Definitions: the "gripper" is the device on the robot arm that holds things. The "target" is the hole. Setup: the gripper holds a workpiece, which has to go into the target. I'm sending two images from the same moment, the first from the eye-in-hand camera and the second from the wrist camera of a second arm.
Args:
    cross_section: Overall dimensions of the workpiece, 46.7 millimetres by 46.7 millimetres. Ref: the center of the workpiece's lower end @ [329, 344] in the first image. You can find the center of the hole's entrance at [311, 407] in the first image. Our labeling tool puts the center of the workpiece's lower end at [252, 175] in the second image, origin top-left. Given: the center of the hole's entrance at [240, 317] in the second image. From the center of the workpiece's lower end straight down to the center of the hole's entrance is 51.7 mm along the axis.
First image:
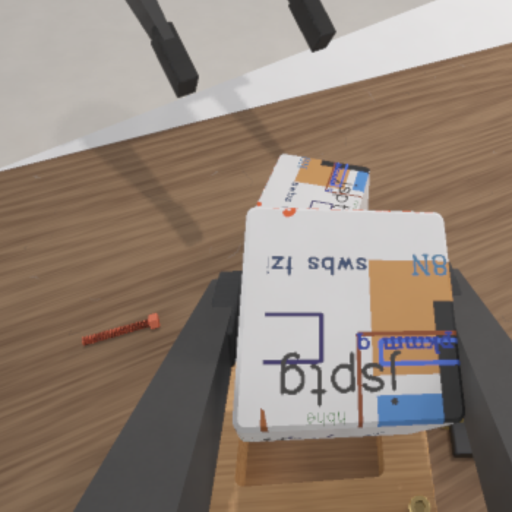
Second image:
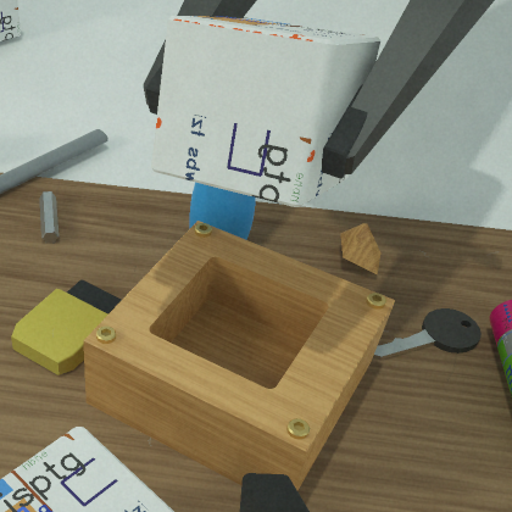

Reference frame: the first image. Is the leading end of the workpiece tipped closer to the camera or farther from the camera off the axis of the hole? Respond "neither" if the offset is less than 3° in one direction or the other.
Farther
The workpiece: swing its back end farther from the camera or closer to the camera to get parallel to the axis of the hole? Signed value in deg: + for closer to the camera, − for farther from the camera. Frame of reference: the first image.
-20
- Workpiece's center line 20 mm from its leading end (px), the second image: [264, 107]
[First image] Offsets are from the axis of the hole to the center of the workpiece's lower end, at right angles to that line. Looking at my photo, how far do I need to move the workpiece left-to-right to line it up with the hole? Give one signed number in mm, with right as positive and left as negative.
-6.5 mm
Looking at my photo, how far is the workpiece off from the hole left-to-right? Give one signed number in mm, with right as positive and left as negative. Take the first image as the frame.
+6.5 mm
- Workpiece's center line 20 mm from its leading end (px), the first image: [338, 329]
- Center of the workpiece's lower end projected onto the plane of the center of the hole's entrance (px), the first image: [330, 424]
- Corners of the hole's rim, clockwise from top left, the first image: [248, 348], [374, 342], [385, 476], [233, 487]
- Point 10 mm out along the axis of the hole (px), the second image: [244, 296]
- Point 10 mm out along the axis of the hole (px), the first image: [310, 393]
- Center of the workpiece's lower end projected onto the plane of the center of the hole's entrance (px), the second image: [232, 299]
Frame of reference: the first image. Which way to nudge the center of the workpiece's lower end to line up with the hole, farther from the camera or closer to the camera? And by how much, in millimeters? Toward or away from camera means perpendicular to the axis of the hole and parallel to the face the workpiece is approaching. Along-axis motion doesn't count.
6.7 mm farther
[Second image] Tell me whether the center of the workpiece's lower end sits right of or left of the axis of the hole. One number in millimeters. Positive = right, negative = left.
-4.0
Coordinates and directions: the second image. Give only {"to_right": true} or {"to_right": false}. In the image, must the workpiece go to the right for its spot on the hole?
{"to_right": true}
